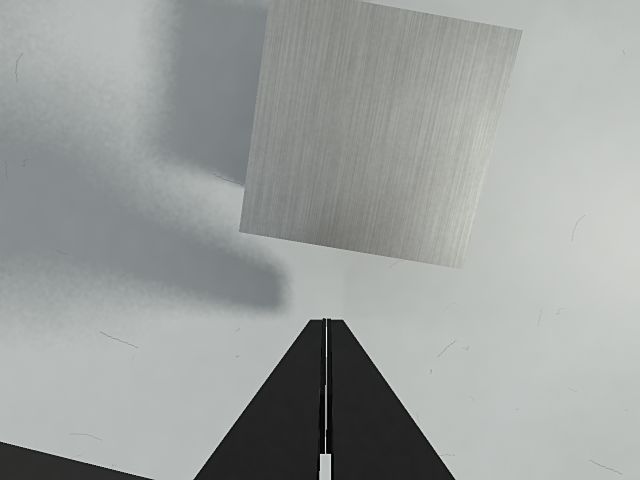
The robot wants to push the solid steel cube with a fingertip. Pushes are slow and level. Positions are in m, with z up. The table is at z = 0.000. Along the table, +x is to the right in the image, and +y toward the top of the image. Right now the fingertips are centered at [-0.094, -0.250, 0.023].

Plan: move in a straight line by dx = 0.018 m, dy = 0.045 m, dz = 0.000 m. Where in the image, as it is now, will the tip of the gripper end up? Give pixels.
[399, 173]

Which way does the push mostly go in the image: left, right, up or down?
up

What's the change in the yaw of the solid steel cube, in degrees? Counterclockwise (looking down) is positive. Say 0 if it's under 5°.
16

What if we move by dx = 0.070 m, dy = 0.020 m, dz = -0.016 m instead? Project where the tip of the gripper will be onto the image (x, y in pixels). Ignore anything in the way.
[571, 252]

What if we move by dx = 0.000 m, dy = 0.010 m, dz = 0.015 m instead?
[326, 330]
